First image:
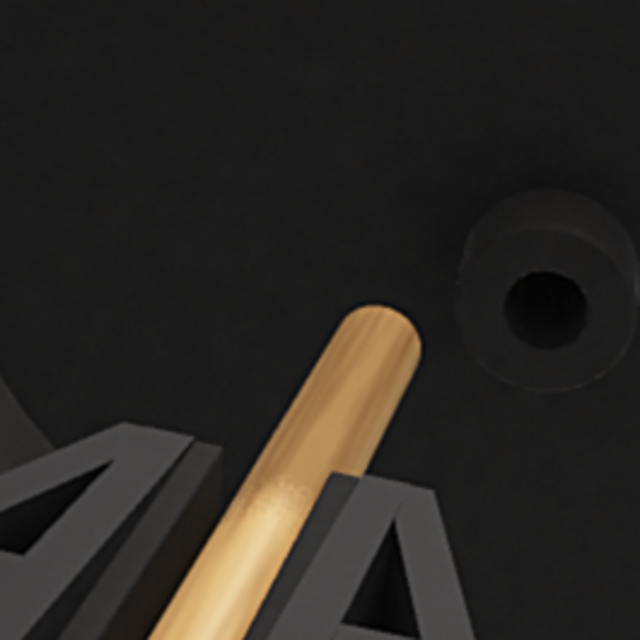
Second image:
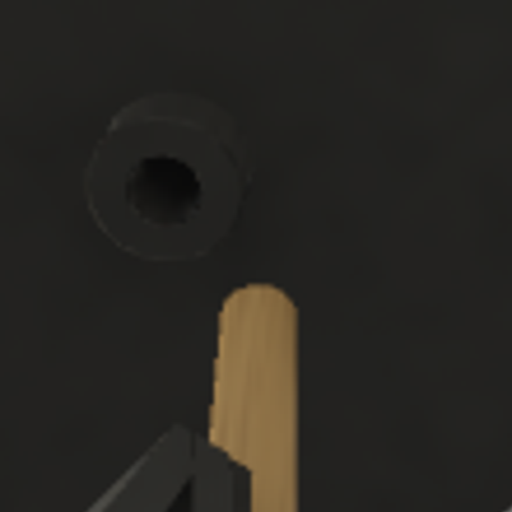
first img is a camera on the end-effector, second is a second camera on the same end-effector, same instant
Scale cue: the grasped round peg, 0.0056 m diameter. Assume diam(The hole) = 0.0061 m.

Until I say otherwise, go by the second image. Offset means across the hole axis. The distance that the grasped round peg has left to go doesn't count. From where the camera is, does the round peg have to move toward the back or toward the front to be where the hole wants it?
front
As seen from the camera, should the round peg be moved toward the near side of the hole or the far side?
near
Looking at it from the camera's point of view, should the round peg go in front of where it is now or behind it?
front
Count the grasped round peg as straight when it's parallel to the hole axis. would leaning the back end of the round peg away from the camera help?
no
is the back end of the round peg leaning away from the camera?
yes
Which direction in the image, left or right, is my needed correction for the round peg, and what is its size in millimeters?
Left, 10 mm
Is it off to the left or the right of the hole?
right
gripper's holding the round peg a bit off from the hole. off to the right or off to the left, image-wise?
to the right
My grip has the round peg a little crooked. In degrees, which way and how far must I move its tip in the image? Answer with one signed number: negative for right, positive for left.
-5°
